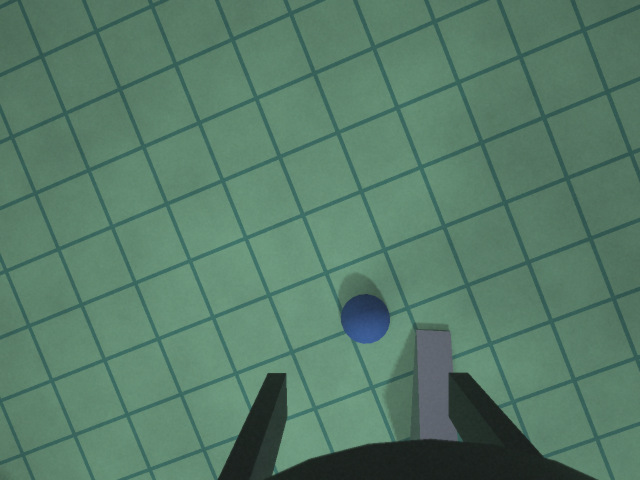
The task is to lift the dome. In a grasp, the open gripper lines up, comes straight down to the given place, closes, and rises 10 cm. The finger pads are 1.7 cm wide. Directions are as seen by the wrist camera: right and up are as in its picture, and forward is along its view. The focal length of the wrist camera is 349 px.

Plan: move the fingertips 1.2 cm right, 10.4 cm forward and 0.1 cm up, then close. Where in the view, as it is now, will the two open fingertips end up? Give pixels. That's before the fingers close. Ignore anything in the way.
[319, 325] and [409, 324]

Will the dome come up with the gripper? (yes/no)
no

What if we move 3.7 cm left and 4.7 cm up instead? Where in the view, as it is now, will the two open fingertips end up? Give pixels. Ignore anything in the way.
[193, 272] and [350, 269]

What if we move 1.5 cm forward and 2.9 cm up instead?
[290, 311] and [434, 309]
